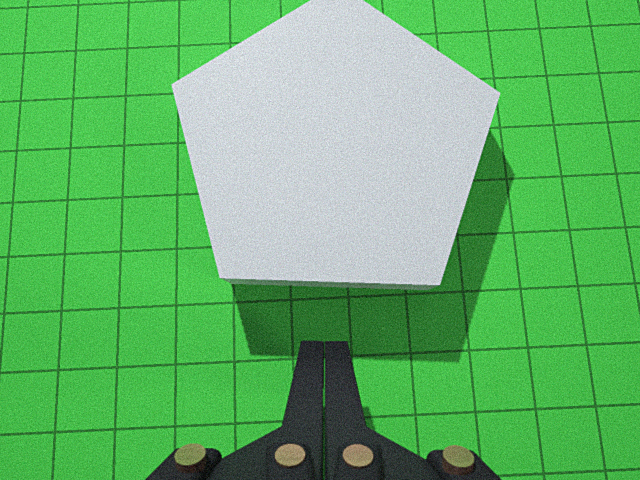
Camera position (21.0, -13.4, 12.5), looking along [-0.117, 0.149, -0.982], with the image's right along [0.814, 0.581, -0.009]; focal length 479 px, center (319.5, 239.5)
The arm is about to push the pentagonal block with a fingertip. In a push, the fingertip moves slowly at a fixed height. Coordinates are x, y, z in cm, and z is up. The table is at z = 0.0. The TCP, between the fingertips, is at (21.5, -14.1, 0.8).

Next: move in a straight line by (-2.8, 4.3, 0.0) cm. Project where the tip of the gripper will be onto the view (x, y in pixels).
(331, 167)

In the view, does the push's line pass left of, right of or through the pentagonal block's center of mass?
Through it

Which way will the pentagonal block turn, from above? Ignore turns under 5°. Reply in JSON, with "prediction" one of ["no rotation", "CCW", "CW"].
{"prediction": "no rotation"}

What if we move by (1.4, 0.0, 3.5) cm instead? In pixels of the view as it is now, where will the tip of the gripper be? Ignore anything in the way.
(395, 444)
